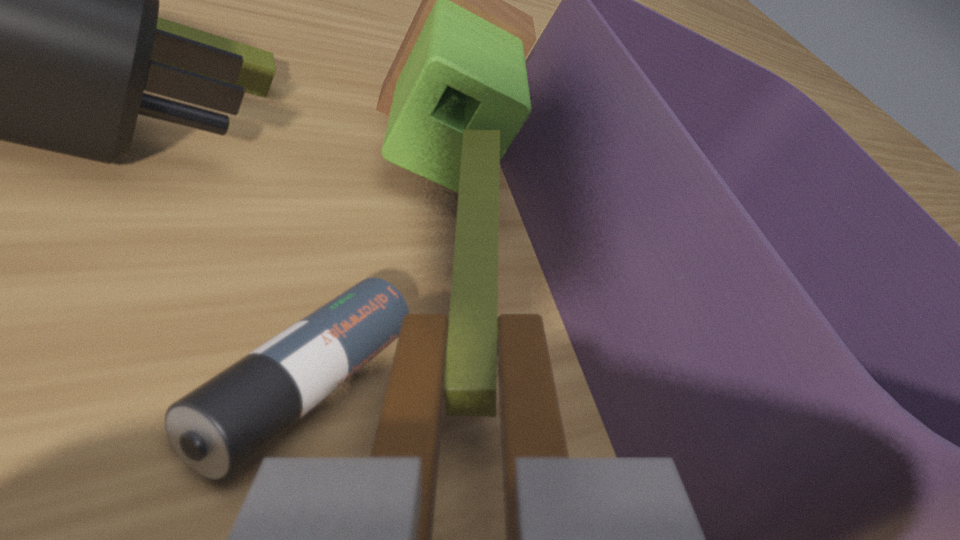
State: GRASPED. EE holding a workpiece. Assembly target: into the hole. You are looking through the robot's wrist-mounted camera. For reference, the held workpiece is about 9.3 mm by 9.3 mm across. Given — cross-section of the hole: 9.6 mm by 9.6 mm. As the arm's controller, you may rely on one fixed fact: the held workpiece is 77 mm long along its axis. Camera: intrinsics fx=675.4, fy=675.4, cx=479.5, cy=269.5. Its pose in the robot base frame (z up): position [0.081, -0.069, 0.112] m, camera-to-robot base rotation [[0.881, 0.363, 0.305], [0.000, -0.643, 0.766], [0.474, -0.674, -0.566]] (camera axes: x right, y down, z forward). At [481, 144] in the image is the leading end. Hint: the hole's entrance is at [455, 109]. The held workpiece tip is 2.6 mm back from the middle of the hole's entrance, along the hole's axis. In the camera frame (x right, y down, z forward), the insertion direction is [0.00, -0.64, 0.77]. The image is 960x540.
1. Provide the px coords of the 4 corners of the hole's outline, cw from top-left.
[447, 85], [481, 102], [463, 132], [430, 116]

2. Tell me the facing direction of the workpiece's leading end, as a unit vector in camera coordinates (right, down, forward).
[0.03, -0.73, 0.68]

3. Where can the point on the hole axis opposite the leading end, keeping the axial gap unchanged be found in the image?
[455, 114]

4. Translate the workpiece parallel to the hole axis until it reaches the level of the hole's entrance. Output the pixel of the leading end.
[481, 139]

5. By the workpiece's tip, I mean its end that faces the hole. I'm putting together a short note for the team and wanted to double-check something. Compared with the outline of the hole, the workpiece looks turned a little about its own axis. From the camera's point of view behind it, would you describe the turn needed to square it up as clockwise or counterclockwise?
Clockwise

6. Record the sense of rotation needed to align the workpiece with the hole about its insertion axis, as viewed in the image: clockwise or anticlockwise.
clockwise

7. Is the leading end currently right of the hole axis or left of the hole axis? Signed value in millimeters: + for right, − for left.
6.9

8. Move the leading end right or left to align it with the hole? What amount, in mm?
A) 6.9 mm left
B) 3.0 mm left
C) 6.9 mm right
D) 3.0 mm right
A

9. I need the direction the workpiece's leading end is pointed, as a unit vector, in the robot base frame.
[-0.04, 0.99, 0.12]

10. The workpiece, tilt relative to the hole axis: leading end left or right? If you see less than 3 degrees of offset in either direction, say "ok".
ok

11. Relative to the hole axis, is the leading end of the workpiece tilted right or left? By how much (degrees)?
right, 1 degree

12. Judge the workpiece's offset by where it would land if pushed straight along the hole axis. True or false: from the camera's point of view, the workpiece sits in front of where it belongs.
False

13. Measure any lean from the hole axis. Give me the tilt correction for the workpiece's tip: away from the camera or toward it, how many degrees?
Away from the camera, 7°

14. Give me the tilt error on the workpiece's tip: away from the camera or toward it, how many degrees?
Toward the camera, 7°

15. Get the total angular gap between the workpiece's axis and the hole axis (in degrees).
7 degrees
